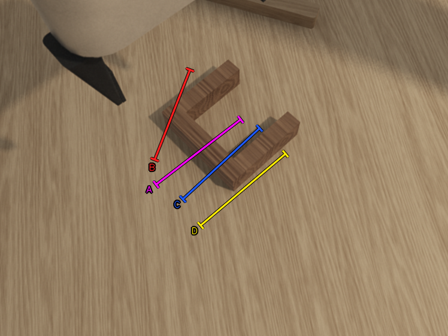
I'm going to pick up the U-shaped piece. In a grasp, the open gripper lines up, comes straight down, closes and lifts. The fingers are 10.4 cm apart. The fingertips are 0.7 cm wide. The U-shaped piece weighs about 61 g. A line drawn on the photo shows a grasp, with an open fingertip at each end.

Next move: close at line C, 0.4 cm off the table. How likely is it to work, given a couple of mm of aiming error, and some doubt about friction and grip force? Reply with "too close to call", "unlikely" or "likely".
likely
